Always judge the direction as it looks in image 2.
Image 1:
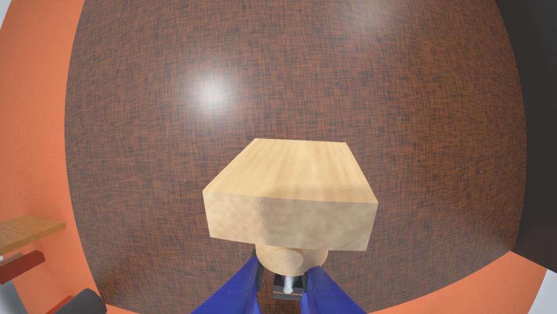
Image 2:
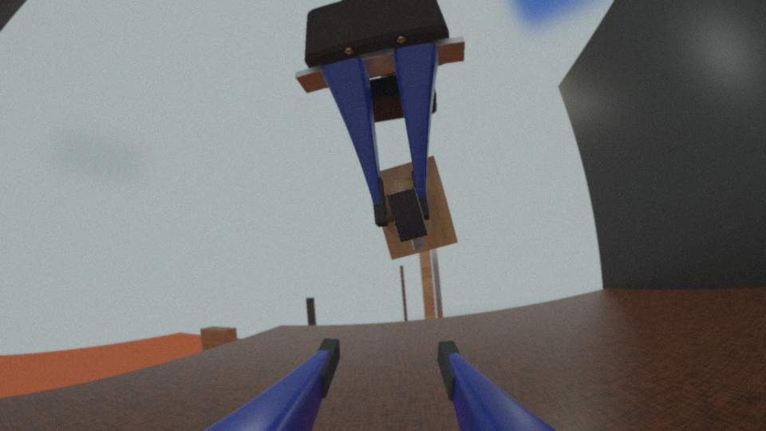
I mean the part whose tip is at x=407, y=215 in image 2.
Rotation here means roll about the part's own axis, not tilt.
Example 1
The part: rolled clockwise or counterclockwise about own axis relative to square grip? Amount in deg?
6° counterclockwise

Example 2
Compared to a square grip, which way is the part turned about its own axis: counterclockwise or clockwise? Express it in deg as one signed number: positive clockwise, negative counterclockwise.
-6
